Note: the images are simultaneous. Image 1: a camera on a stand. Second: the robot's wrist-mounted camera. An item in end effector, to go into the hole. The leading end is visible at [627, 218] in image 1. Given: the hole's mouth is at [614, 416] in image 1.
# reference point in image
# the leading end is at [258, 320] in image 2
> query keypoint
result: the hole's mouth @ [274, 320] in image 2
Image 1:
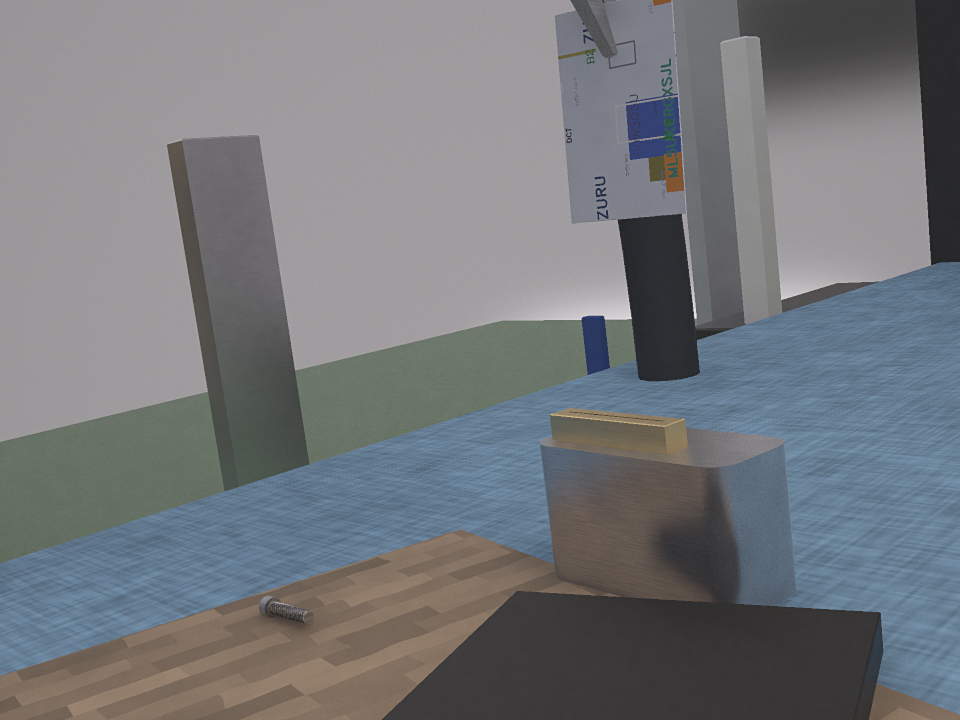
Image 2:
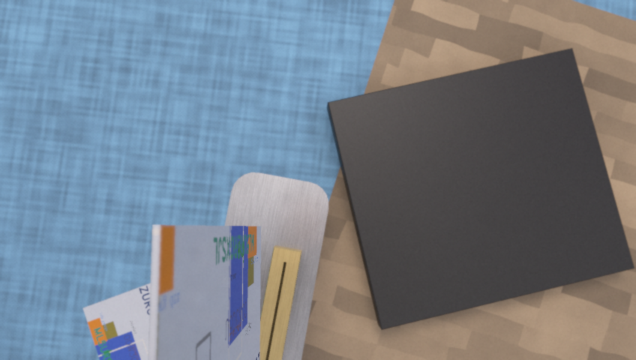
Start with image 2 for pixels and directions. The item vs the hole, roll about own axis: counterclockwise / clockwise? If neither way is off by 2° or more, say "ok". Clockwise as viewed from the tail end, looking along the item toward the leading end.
Counterclockwise

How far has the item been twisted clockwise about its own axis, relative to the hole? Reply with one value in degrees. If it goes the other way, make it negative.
-10

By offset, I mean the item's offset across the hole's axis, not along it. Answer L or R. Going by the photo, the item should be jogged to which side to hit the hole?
L

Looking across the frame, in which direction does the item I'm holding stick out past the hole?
To the right.

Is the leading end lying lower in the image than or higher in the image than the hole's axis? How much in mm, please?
Higher, 17.3 mm

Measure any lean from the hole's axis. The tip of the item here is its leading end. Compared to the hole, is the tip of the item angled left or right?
Right.

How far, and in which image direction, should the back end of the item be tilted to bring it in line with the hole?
2° to the right

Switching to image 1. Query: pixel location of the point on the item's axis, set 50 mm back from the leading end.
[617, 94]

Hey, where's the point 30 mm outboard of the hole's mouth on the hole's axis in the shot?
[606, 348]

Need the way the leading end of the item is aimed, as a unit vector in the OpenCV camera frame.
[0.09, 0.99, 0.13]

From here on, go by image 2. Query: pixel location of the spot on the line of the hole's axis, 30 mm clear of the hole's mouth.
[269, 336]

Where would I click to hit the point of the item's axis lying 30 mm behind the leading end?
[240, 346]

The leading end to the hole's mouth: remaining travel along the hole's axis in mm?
83.9 mm

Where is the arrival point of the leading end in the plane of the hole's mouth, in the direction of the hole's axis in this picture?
[277, 282]

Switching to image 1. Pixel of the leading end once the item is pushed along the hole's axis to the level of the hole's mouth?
[647, 418]
